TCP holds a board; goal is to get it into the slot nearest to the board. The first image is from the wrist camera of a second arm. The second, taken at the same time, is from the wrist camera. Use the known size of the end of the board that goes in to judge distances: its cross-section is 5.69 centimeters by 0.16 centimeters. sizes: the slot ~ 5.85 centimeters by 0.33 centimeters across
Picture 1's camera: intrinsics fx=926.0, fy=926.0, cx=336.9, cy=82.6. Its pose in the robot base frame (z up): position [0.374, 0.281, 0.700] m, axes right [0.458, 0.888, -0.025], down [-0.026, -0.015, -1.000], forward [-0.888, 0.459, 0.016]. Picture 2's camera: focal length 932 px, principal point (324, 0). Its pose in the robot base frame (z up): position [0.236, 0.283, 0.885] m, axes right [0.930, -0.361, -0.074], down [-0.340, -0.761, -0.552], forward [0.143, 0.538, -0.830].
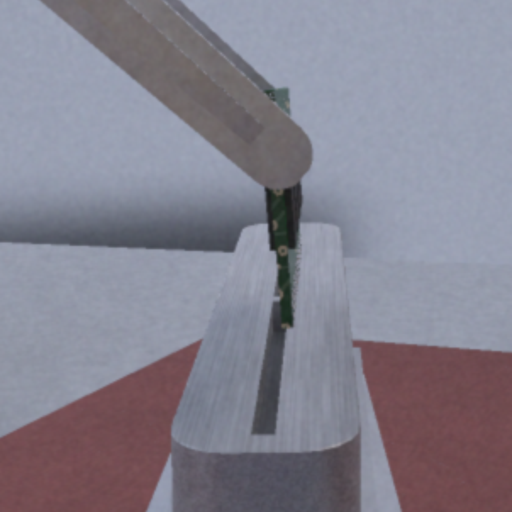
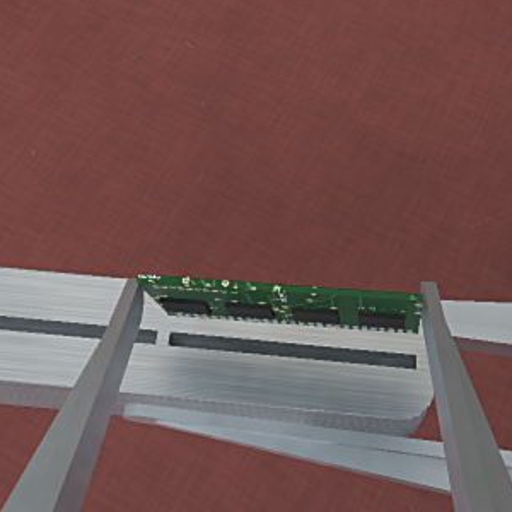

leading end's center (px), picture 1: (293, 282)
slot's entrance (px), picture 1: (273, 355)
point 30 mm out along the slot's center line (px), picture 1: (272, 174)
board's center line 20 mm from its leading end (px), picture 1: (283, 161)
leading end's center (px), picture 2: (292, 321)
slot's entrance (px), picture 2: (291, 350)
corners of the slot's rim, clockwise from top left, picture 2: (170, 331), (416, 354), (416, 369), (167, 345)
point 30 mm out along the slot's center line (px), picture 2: (289, 313)
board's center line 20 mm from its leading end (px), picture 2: (283, 301)
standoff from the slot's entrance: 12.1 mm
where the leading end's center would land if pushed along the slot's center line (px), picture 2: (293, 335)
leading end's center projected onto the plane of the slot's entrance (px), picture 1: (294, 354)

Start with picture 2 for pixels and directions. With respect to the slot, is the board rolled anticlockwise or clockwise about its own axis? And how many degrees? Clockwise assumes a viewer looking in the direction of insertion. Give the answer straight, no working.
0.2 degrees anticlockwise

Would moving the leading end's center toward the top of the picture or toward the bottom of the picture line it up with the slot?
down

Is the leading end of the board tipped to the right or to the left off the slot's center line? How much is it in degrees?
4.3 degrees right

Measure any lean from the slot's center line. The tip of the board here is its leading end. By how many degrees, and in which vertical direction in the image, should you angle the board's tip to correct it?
4.0° down

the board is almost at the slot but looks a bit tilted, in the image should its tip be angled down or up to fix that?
its tip should be angled down.

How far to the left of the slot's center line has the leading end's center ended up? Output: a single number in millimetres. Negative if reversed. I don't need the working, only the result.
-0.2

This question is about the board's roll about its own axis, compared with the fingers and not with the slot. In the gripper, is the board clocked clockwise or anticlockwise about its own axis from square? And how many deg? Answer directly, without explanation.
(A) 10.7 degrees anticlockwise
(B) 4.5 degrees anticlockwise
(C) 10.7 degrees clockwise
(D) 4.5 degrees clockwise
D
